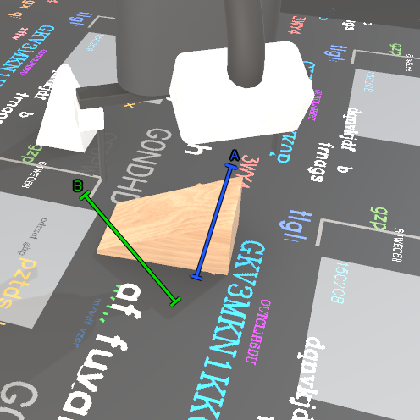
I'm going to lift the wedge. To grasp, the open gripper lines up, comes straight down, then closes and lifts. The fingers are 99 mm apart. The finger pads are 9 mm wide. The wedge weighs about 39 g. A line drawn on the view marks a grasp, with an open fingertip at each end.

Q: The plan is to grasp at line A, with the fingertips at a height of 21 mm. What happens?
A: It's held firmly, and lifts cleanly.
